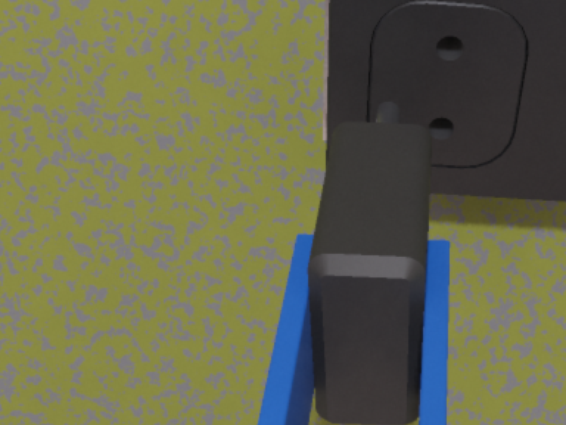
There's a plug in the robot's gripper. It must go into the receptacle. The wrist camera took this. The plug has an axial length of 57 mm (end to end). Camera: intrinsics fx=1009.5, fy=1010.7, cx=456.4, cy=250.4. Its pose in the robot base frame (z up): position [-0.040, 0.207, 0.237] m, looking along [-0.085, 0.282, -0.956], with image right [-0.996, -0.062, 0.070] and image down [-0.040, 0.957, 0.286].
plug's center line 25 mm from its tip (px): (380, 227)
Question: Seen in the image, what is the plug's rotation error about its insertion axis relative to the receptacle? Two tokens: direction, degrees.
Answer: anticlockwise 3
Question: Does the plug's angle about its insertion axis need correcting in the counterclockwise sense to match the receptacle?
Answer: No.
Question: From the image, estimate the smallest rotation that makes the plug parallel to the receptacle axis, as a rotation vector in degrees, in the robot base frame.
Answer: [-1, -2, 1]
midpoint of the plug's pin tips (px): (388, 150)
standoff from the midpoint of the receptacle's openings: 9.8 mm
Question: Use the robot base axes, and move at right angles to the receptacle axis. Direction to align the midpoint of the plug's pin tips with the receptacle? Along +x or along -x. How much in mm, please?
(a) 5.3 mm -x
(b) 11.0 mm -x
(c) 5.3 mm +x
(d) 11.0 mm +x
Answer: b
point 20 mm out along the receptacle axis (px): (447, 146)
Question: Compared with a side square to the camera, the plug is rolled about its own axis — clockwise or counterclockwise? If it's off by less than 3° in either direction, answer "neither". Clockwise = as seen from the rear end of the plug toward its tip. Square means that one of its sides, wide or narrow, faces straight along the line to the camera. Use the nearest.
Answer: counterclockwise
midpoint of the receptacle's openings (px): (445, 89)
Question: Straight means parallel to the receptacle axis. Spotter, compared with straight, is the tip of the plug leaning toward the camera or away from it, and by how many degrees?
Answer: Away from the camera, 2°
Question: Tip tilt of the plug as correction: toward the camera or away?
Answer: As correction, the tip should be tilted 2° toward the camera.
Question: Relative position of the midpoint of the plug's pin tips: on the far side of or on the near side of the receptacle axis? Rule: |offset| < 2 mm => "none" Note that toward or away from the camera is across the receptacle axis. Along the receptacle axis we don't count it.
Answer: far side
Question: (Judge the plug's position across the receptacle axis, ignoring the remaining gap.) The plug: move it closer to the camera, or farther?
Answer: Closer
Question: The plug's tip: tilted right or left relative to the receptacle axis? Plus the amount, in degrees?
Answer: 2° right
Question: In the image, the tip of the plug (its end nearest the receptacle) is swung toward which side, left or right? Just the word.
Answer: right
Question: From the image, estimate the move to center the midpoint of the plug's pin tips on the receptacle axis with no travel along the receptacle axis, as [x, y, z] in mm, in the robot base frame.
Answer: [-11.0, -8.0, 3.7]
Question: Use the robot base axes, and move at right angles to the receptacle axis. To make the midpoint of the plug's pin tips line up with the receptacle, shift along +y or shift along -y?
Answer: -y
